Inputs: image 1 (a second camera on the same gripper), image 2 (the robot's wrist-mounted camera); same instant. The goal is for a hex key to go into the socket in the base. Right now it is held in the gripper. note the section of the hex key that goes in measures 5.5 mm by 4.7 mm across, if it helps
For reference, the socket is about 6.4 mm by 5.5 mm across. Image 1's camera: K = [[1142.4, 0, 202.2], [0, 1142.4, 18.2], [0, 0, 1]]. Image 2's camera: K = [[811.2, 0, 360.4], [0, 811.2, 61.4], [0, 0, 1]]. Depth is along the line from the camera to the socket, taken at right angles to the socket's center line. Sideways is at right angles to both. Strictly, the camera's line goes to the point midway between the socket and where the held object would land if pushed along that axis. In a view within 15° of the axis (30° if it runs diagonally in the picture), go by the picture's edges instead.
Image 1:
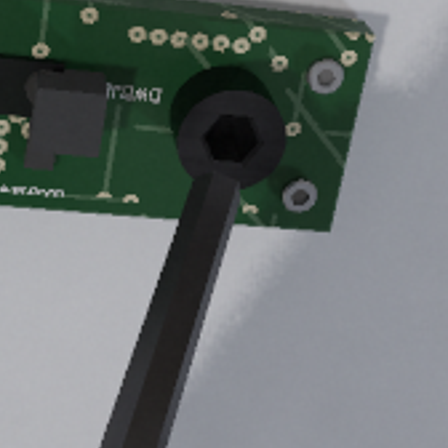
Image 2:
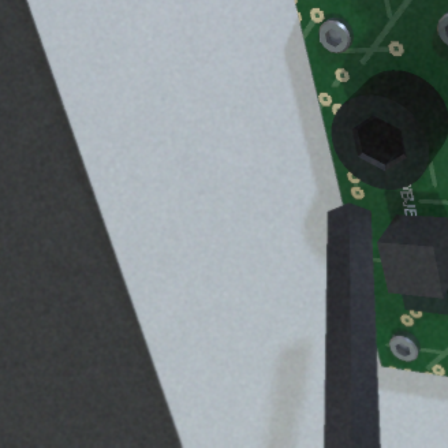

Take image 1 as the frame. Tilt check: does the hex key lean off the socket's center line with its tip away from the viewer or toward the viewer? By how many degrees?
11 degrees toward
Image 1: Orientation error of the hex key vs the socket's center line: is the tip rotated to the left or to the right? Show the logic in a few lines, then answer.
Tip at (217, 187)
30 mm back along its center line: (136, 437)
If it were straight, that would be at (276, 362)
The difference has a component of 162.8 px to the left
At about 12.2 px/mm, that's 162.8 / 12.2 = 13.3 mm
Its back end leans asin(13.3 / 30) = 26° that way, so its tip points to the right
Answer: Right
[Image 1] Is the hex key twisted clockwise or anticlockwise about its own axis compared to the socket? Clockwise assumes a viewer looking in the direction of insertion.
Clockwise
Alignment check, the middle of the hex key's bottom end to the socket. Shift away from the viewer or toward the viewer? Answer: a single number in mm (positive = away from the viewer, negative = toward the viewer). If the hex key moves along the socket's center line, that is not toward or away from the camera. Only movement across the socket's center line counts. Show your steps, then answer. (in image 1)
Image 1: tip at (217, 187), socket at (232, 141)
Image 2: tip at (349, 217), socket at (378, 143)
Let g be the gap along the axis, d the offset away from image 1's camera, and s the offset to the right in image 1
s ≈ -3.2 mm
In image 1 it looks 3.9 mm out along the axis: 0.46 g + 0.89 d + 0.02 s = 3.9
In image 2 it looks 8.3 mm out along the axis: 0.6 g - 0.77 d - 0.22 s = 8.3
Solving: g = 11.0 mm, d = -1.3 mm
Answer: 1.3
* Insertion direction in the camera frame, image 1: [-0.15, -0.33, 0.93]
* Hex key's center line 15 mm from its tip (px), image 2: (350, 338)
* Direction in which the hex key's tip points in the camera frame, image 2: [-0.02, -0.61, 0.79]
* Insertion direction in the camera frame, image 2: [0.41, -0.38, 0.83]
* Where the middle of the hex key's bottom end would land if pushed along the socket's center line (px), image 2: (387, 168)
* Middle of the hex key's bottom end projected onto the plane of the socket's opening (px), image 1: (202, 142)
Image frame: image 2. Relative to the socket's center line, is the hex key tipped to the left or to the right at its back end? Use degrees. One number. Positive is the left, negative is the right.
-28
